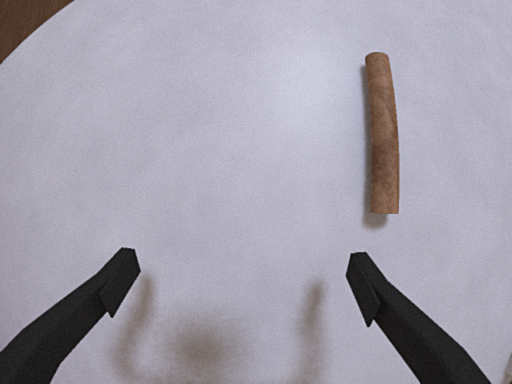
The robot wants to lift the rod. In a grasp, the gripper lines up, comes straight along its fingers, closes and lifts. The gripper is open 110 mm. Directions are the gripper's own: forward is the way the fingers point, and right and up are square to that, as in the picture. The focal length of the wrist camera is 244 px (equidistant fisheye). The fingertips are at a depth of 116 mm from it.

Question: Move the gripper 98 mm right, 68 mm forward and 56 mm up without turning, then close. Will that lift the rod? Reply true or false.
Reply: true

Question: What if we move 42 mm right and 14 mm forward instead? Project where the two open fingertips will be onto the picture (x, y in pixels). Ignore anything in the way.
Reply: (217, 250) and (402, 245)

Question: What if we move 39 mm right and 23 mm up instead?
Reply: (203, 224) and (420, 221)

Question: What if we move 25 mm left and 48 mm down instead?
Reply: (125, 312) and (292, 326)

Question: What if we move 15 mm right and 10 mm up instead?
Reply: (159, 246) and (377, 246)

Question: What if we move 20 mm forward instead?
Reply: (151, 240) and (337, 243)

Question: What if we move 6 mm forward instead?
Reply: (142, 254) and (344, 258)

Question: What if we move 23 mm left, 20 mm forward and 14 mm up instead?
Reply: (114, 219) and (300, 224)
